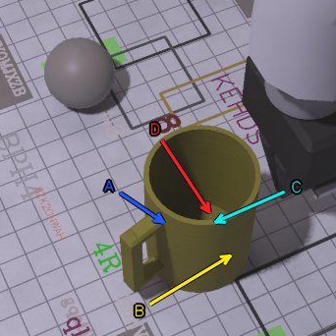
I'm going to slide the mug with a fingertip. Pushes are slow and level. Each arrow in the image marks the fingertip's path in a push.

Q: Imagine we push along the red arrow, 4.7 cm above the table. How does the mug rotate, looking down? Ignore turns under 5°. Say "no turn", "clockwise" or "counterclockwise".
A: clockwise
